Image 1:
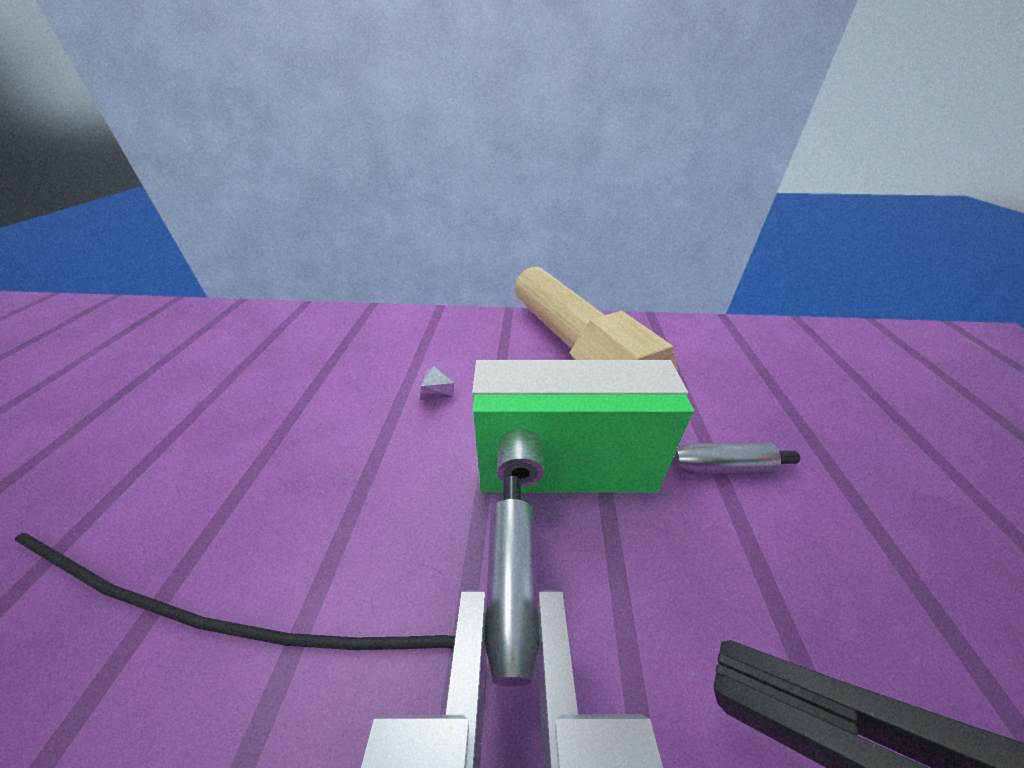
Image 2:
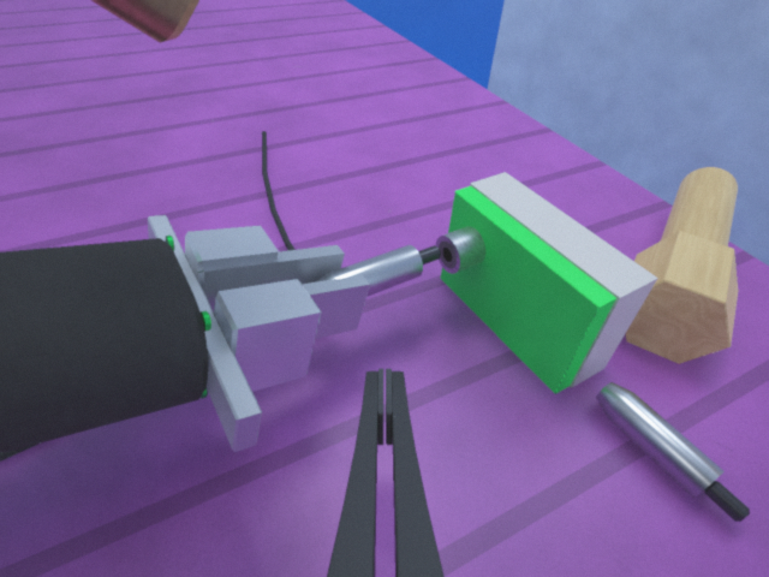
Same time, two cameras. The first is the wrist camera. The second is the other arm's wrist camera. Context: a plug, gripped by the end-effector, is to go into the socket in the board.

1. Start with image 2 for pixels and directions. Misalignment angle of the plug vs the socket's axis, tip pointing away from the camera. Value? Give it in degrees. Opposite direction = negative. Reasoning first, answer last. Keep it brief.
If it were straight, the plug would be seen about 59° from end-on
It's seen about 59° from end-on
Its back end leans 59 - 59 = 0°
So: 0

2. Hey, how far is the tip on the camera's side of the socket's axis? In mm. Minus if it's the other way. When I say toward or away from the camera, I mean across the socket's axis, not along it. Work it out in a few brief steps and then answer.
Image 2: tip at [437, 251], socket at [447, 254]
Image 1: tip at [511, 479], socket at [520, 473]
Let g be the gap along the axis, d the offset away from image 2's camera, and s the offset downward in image 2
s ≈ -2.3 mm
In image 2 it looks 2.9 mm out along the axis: 0.85 g + 0.53 d = 2.9
In image 1 it looks -2.7 mm across the axis (right is positive): -0.7 d + 0.72 s = -2.7
Solving: g = 2.5 mm, d = 1.5 mm
So: -1.5
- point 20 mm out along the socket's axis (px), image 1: [521, 533]
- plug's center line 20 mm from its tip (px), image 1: [511, 541]
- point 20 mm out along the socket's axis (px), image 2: [402, 272]
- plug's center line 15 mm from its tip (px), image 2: [404, 264]
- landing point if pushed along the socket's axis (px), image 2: [443, 249]
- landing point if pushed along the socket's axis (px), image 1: [511, 472]

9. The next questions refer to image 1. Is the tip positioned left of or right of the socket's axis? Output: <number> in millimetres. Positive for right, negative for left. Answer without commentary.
-2.7

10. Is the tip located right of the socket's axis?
no
